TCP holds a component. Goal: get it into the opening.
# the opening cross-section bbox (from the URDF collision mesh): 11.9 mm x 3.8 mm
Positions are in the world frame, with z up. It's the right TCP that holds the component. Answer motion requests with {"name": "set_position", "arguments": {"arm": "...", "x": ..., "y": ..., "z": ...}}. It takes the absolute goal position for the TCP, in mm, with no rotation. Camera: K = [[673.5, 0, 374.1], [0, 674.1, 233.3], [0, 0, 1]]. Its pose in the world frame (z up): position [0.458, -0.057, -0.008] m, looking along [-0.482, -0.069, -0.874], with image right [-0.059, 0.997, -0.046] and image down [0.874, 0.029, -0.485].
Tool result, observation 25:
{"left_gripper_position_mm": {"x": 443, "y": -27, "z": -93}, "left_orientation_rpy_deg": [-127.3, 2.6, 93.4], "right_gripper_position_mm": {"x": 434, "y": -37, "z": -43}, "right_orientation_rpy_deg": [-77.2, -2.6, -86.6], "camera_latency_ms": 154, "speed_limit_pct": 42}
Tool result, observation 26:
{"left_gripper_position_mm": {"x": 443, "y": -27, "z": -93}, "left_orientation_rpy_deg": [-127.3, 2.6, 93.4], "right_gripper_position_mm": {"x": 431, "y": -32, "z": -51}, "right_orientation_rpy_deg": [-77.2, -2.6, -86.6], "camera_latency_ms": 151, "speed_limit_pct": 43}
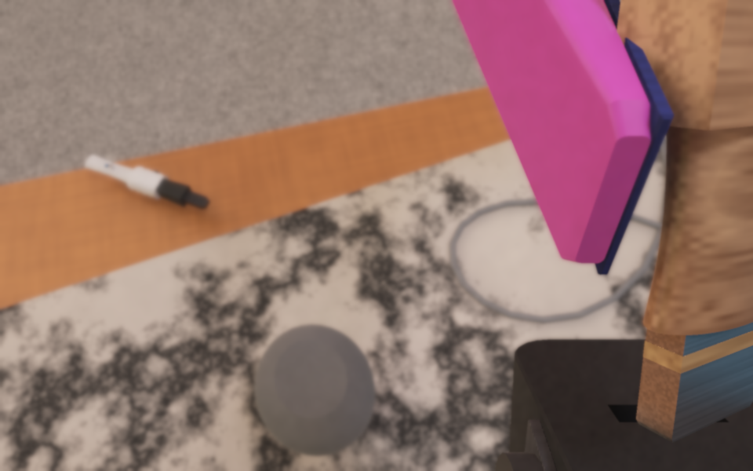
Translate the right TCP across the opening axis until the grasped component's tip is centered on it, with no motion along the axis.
{"name": "set_position", "arguments": {"arm": "right", "x": 421, "y": -29, "z": -61}}

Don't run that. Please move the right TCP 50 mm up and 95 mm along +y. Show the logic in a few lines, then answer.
Now at {"x": 431, "y": -32, "z": -51}
Move by {"x": 0, "y": 95, "z": 50}
x: 431 + 0 = 431
y: -32 + 95 = 63
z: -51 + 50 = -1
Answer: {"name": "set_position", "arguments": {"arm": "right", "x": 431, "y": 63, "z": -1}}
